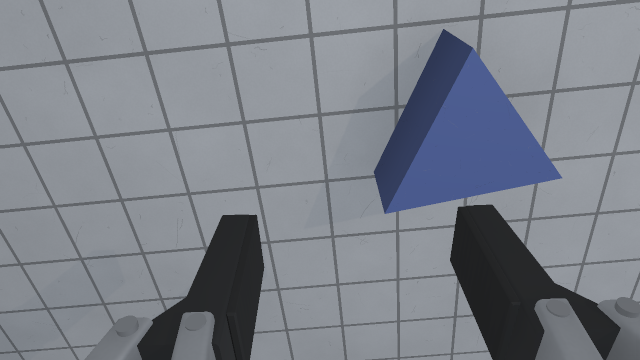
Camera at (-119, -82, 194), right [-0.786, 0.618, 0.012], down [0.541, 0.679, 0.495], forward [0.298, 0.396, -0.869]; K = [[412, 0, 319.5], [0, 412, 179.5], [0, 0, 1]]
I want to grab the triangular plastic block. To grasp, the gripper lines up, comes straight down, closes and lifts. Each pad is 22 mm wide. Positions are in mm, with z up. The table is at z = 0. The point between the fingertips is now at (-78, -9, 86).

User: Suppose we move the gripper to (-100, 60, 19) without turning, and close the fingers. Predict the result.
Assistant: The fingers miss it, and close on air.

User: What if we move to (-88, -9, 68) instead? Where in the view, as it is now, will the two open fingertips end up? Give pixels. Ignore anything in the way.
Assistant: (286, 196) and (462, 189)

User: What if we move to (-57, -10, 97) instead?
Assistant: (206, 292) and (403, 285)

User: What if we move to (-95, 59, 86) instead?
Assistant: (412, 330) and (578, 324)

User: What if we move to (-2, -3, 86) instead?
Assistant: (126, 348) and (287, 342)

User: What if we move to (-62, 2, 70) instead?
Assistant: (252, 253) and (416, 247)

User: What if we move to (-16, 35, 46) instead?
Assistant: (235, 308) and (361, 303)

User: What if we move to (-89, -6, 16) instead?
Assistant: (297, 141) and (431, 135)
